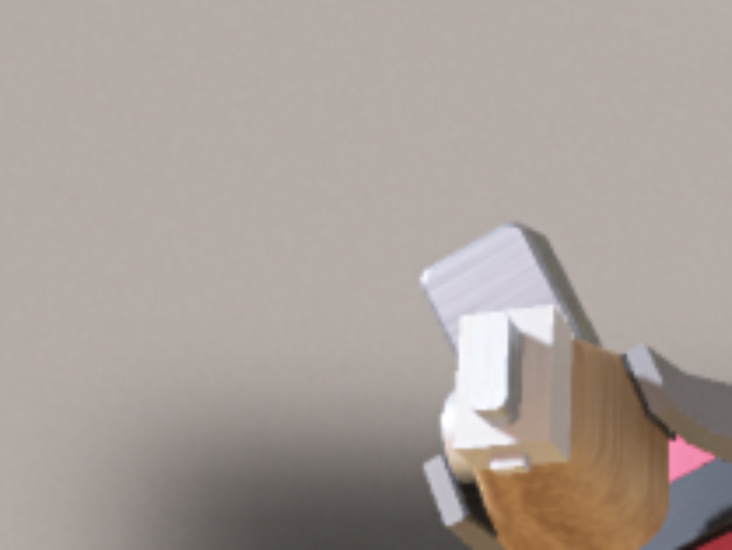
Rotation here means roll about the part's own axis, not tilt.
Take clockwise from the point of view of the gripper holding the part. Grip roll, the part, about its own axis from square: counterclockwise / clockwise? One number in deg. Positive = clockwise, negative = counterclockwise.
-23
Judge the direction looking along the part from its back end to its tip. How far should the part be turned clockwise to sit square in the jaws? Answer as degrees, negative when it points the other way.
23
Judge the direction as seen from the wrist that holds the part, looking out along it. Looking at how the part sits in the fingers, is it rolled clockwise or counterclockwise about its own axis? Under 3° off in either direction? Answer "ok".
Counterclockwise
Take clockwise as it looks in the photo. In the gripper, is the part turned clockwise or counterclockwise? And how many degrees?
Clockwise, 23°
